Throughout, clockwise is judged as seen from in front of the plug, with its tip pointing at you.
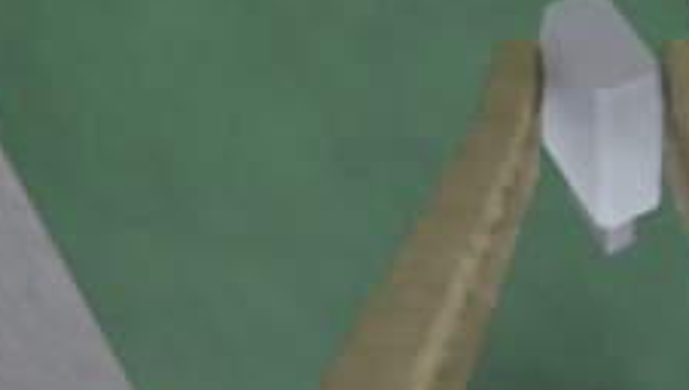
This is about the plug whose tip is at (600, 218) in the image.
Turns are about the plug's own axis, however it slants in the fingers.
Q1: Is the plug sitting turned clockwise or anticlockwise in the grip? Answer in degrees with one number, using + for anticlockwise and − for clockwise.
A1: -29
